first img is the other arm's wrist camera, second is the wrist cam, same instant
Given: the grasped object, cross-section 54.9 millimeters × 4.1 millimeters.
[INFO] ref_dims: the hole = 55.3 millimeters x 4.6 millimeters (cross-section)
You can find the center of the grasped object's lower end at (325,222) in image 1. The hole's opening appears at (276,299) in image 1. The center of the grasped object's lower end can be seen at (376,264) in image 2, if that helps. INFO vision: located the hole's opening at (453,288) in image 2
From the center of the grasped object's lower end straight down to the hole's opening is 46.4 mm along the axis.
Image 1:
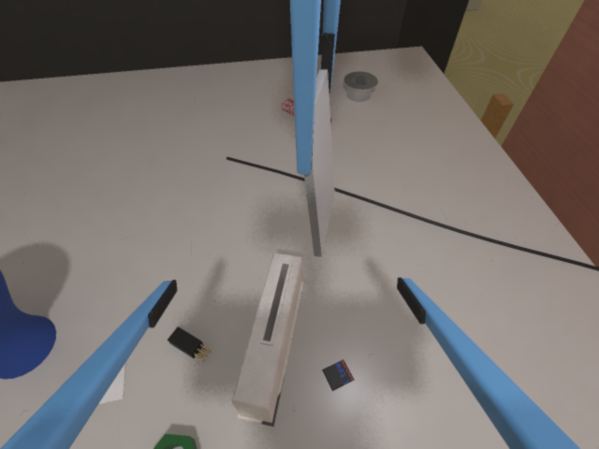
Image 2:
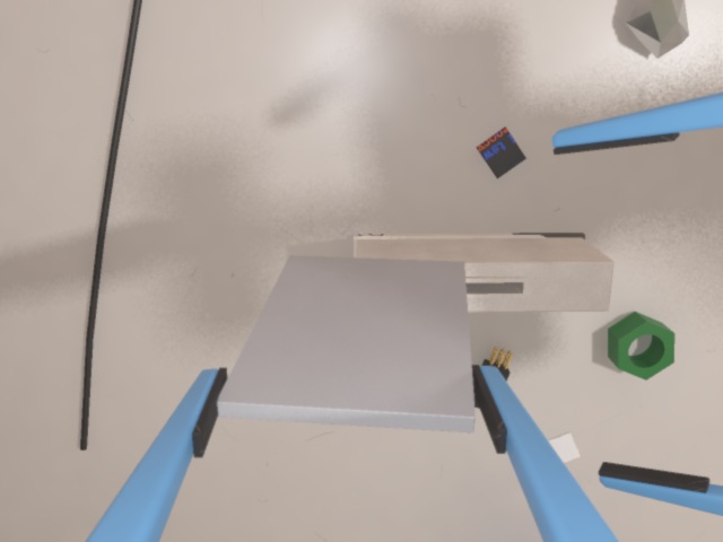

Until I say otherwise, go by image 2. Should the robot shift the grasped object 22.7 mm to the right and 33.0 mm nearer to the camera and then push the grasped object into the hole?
No. That move goes the wrong way. Tilt the grasped object's back end 10 degrees to the right and 6 degrees nearer to the camera, pivoting on its leading end. Move the grasped object 22.7 mm to the right and 33.0 mm further from the camera. Then guide it straight in.
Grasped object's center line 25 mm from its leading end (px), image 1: (322,188)
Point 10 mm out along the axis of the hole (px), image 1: (276,292)
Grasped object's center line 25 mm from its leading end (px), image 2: (368,301)
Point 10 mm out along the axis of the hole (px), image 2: (457,297)
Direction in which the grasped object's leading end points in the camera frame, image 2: [0.11, -0.43, 0.90]
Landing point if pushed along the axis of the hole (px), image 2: (371,229)
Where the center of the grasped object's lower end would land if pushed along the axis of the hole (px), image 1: (321,264)
